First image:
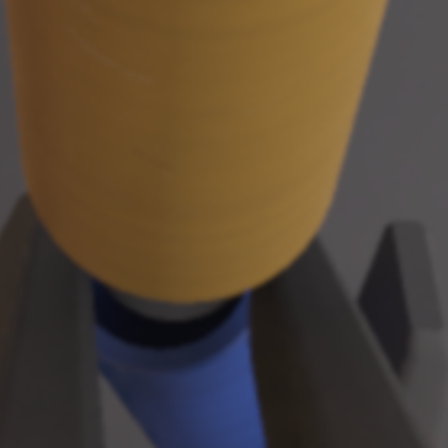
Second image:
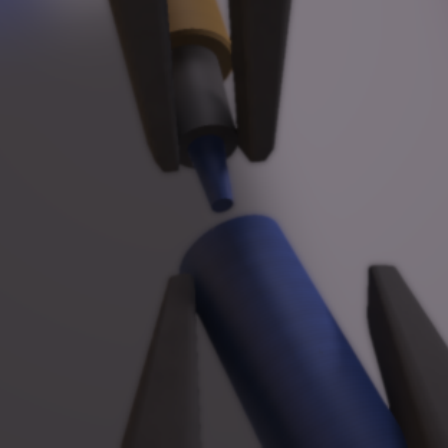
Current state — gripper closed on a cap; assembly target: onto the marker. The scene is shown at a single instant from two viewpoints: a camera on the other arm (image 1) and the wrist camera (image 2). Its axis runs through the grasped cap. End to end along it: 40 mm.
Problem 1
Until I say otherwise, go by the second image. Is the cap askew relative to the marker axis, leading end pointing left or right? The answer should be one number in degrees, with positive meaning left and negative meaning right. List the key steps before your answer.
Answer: Leading end at x=229, y=251
20 mm back along its center line: x=298, y=379
If it were straight, that would be at x=268, y=391
The difference has a component of 32.5 px right
At about 8.28 px/mm, that's 32.5 / 8.28 = 3.9 mm
Its rear end leans asin(3.9 / 20) = 11° that way, so its leading end points left
Answer: 11
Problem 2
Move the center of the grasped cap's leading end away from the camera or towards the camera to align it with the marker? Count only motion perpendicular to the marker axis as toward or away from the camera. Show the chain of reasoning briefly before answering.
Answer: The second image: leading end at x=229, y=251, marker at x=222, y=205
The first image: leading end at x=161, y=256, marker at x=166, y=284
Let g be the gap along the axis, d the offset away from the second image's camera, and s the offset to the right in the second image
s ≈ -0.7 mm
In the second image it looks 6.1 mm out along the axis: 0.82 g + 0.57 d = 6.1
In the first image it looks -1.7 mm out along the axis: 0.27 g - 0.96 d + 0.07 s = -1.7
Solving: g = 5.2 mm, d = 3.2 mm
Answer: Towards
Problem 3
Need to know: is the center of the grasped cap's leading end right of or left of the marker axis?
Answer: Left
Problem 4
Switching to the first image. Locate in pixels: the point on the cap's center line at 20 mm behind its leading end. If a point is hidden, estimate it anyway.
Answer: x=209, y=343
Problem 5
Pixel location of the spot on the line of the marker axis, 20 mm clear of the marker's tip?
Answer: x=160, y=364
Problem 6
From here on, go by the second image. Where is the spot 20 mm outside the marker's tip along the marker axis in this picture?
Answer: x=259, y=338
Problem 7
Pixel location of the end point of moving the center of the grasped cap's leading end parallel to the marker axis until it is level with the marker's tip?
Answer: x=220, y=220
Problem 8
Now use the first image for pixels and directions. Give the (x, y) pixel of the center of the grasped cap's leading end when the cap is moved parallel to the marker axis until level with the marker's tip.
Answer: x=163, y=232
